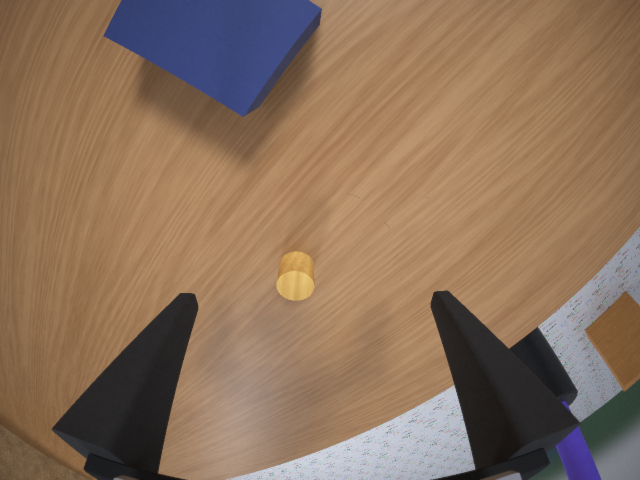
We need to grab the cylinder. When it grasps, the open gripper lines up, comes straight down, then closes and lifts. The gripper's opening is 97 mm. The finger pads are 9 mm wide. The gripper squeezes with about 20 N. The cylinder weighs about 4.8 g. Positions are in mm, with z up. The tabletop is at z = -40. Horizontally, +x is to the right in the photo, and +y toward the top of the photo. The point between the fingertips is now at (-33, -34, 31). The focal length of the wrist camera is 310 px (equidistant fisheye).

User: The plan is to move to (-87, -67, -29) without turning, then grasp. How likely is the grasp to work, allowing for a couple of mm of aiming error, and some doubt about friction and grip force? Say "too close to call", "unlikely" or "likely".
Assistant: unlikely

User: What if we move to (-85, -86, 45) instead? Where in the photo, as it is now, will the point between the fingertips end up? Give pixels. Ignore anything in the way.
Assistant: (211, 396)

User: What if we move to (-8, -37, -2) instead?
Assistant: (363, 262)

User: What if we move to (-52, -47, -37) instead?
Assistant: (282, 242)

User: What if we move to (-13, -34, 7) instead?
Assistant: (356, 267)

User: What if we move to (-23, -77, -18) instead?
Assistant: (330, 300)

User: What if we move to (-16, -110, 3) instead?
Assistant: (343, 361)

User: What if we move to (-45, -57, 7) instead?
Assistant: (289, 304)
